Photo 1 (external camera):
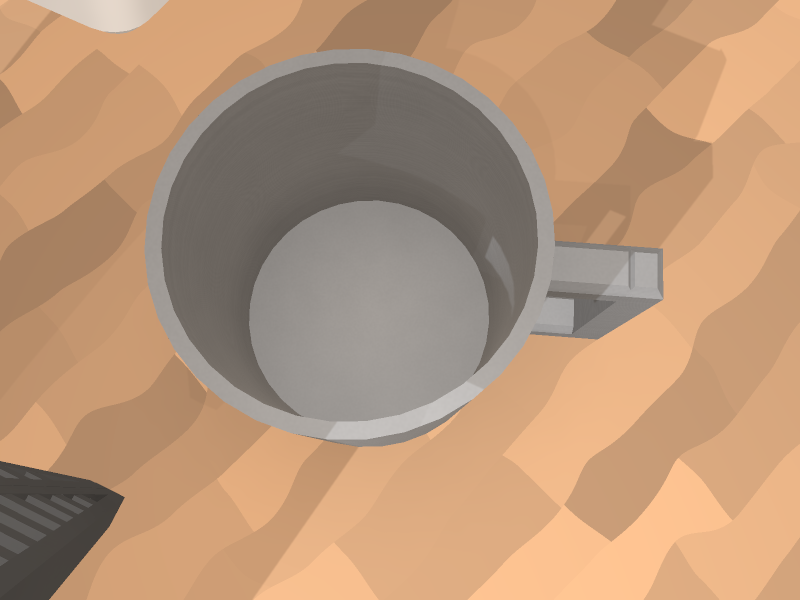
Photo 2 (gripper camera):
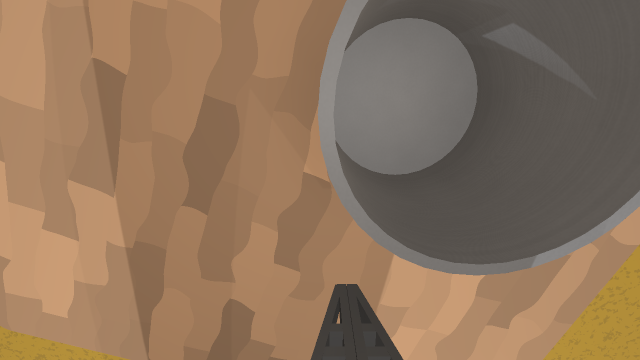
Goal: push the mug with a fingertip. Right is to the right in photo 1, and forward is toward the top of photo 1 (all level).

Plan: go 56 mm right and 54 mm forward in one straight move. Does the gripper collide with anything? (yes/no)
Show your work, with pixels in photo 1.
Path of the gripper's tip: (99, 503) to (339, 283)
Height above the table: 54 mm to 54 mm
After 31 mm, a finger hits the mug at (223, 401).
Answer: yes
